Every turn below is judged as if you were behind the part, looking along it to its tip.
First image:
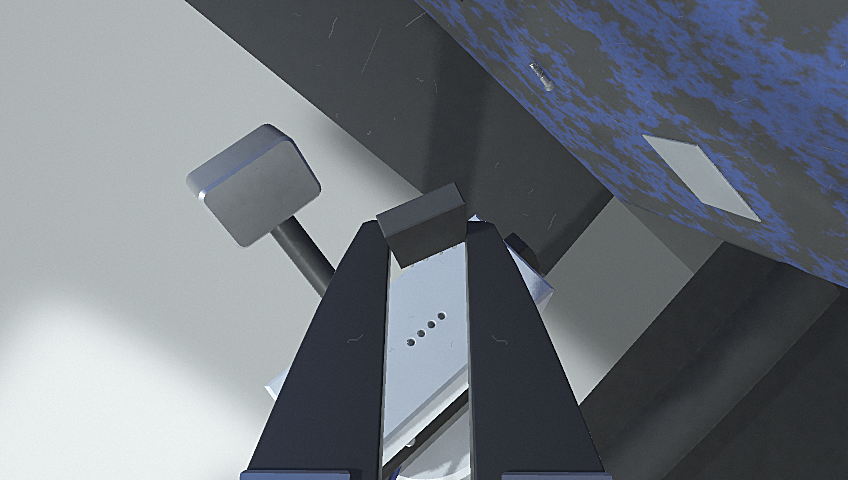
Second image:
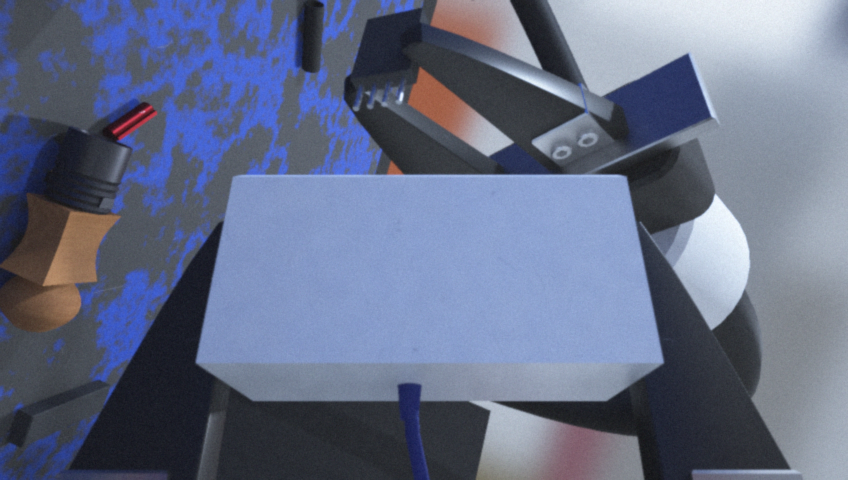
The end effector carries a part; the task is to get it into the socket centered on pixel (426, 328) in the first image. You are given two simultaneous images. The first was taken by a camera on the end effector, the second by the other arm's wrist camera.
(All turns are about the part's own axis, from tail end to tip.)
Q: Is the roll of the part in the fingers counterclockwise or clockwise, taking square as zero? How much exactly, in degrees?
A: counterclockwise, 23.7°
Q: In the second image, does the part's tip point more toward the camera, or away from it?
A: toward
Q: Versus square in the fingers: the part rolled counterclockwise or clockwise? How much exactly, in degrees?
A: counterclockwise, 23.7°
